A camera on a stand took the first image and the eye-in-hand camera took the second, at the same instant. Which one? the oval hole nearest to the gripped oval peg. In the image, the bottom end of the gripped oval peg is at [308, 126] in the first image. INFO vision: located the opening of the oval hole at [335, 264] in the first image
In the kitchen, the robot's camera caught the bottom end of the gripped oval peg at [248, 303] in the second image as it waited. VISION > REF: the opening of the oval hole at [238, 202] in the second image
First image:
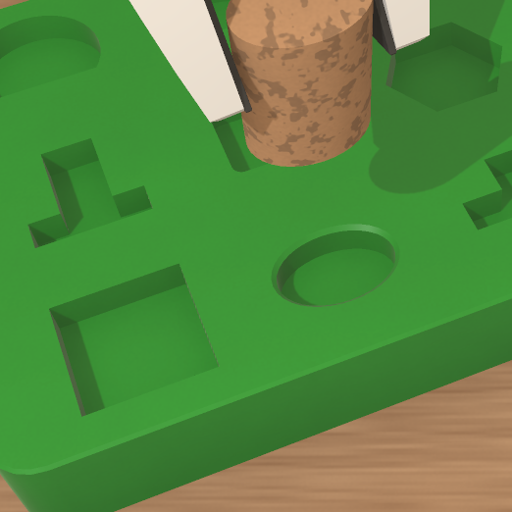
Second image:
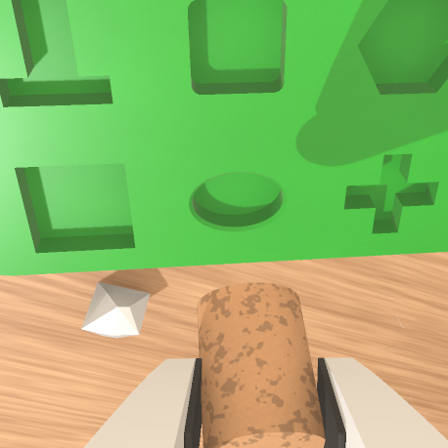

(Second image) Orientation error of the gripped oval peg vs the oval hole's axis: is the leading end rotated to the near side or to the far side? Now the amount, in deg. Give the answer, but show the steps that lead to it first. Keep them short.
If it were straight, the gripped oval peg would be seen about 43° from end-on
It's seen about 55° from end-on
Its back end leans 55 - 43 = 12° to the far side, so its leading end points to the near side
Answer: 12° to the near side

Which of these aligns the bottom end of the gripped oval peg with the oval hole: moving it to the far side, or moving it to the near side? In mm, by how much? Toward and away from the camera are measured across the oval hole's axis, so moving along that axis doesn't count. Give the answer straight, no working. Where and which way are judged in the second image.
0.1 mm to the near side
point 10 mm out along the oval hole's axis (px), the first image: [331, 235]
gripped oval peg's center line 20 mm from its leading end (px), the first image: [304, 59]
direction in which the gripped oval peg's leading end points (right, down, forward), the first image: [-0.04, 0.36, 0.93]
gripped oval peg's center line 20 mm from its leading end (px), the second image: [257, 381]
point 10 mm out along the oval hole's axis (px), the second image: [241, 222]
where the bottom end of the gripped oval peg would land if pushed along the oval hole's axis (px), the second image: [234, 203]
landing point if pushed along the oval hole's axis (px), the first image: [331, 266]
